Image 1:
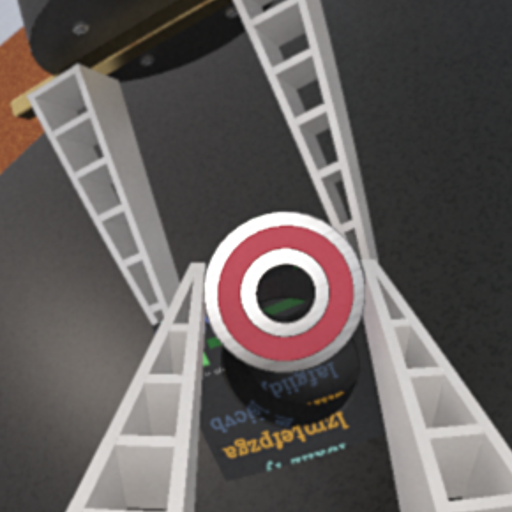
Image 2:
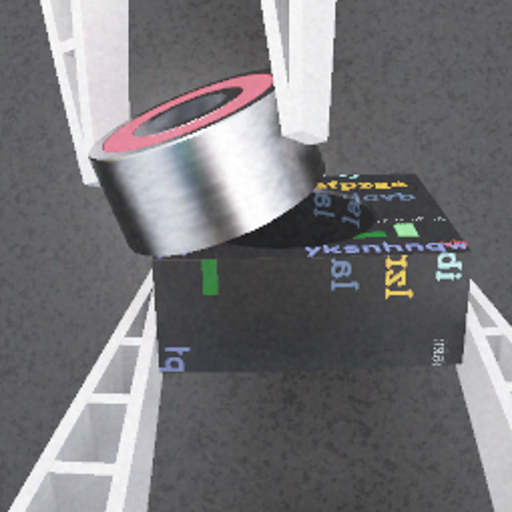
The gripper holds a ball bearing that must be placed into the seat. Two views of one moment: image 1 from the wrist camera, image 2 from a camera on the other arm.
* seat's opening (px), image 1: [288, 365]
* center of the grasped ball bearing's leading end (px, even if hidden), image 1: [281, 288]
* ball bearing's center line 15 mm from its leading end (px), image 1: [285, 293]
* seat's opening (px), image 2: [281, 214]
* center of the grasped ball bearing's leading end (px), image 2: [225, 201]
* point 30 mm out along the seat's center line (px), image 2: [280, 52]
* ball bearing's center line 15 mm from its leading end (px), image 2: [189, 115]
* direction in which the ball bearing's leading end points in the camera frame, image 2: [0.36, 0.90, 0.25]
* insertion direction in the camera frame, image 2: [0.02, 0.97, 0.23]
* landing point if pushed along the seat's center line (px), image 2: [226, 254]
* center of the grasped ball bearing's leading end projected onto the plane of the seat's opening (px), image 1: [290, 279]
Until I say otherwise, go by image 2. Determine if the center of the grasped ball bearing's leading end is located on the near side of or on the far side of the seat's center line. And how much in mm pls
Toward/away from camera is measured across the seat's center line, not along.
near side, 19.8 mm
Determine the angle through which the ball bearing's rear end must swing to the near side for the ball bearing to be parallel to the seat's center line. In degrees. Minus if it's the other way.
-2
